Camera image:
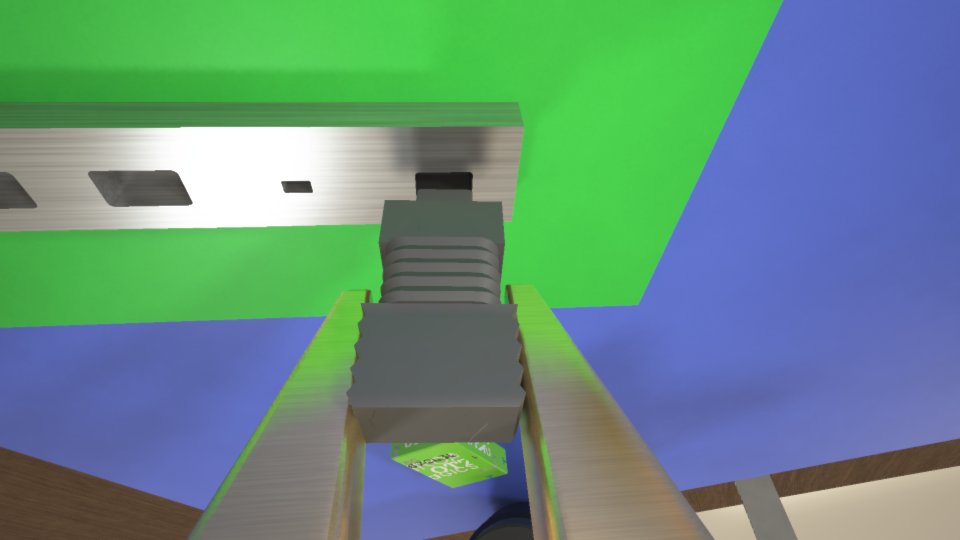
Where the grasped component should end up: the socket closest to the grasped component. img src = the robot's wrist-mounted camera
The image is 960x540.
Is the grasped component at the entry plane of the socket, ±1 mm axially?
no
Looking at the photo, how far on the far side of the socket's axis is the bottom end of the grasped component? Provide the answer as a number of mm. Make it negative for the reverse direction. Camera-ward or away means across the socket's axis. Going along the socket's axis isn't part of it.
-0.3
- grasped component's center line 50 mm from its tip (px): [437, 414]
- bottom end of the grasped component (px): [444, 199]
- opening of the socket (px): [444, 184]
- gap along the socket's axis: 5.3 mm
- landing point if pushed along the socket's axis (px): [444, 183]
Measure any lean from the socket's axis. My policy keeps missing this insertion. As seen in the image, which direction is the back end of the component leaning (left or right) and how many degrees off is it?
Left, 3 degrees
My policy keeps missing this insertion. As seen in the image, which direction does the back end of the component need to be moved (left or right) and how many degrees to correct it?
Right, 3 degrees
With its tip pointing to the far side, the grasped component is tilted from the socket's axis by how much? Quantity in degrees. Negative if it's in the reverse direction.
0
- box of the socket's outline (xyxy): [414, 171, 473, 197]
